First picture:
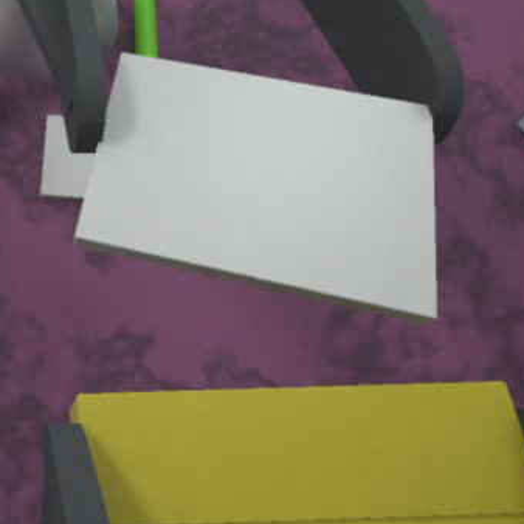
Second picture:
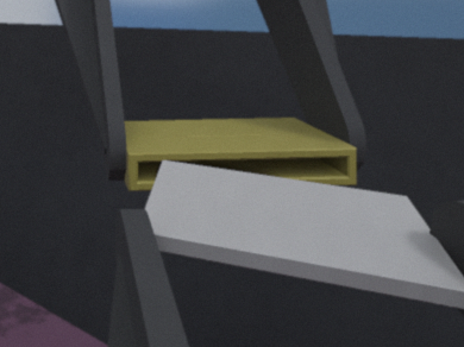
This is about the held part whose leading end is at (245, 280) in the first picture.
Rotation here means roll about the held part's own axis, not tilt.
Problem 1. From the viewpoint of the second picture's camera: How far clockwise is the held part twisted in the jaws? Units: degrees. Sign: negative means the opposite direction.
4
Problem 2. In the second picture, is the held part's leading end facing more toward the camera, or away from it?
away
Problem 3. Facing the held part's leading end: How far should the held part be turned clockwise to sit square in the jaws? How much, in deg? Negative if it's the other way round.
4
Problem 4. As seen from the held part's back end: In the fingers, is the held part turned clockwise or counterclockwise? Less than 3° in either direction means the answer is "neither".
clockwise
